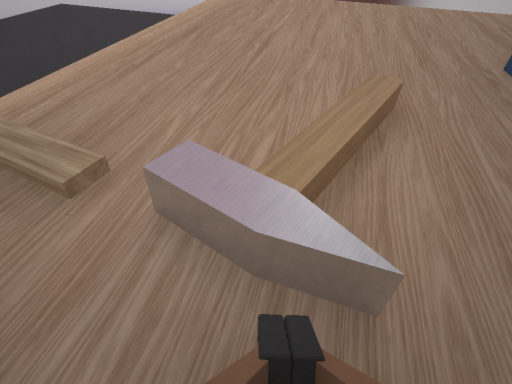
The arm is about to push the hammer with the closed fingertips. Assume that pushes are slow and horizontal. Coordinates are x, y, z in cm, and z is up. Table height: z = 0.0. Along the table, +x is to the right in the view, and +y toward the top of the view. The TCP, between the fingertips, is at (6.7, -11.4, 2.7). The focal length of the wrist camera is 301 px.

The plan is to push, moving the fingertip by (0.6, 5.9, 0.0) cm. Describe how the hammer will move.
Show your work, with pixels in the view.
The push goes from (282, 348) to (287, 211).
In the view, it goes mostly up.
The center of mass is at (254, 203). Projected to the push's height, it's at (254, 187).
The push's line passes right of the center of mass.
Pushing up, right of the center of mass, turns it counterclockwise.
Answer: It slides, and turns counterclockwise by about 20° (seen from above).

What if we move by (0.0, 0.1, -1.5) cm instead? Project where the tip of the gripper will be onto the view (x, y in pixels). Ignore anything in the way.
(278, 361)

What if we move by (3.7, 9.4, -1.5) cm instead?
(332, 187)

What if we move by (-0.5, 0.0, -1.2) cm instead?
(262, 362)
